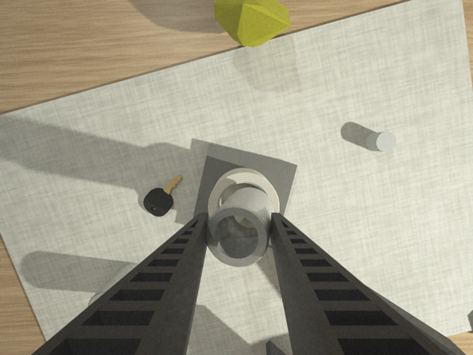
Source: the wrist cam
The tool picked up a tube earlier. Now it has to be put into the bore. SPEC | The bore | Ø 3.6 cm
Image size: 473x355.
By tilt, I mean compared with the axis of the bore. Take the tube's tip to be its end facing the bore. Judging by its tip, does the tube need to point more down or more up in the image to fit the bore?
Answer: down
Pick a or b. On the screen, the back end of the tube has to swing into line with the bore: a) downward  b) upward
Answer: b
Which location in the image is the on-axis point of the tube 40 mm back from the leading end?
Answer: [238, 233]
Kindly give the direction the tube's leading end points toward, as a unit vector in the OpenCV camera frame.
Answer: [0.19, -0.18, 0.97]
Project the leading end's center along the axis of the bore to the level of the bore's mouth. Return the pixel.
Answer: [249, 208]
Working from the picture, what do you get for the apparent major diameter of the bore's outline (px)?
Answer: 50 px
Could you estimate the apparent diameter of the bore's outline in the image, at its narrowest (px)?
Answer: 48 px
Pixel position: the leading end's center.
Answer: [249, 211]
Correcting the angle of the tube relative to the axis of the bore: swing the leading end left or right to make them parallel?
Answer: Left
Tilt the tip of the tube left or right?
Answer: Left
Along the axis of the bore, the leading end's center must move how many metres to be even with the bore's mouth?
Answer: Hard to tell from nearly end-on: probably 0.000 to 0.014 m. A side view would settle it.
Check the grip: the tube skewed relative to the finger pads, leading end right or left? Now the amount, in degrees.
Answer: Right, 11.1°
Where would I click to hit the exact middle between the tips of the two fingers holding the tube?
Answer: [239, 225]
